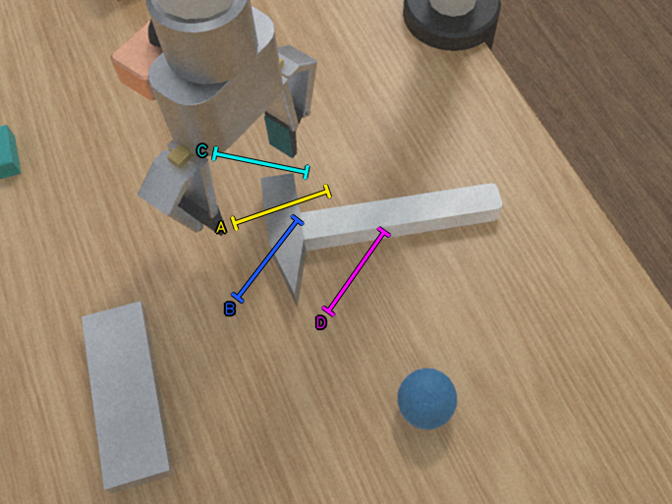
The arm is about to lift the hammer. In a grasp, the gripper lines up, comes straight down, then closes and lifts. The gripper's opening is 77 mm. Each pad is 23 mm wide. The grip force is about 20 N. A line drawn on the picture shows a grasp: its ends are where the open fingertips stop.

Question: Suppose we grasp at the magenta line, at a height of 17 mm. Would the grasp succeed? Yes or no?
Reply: No
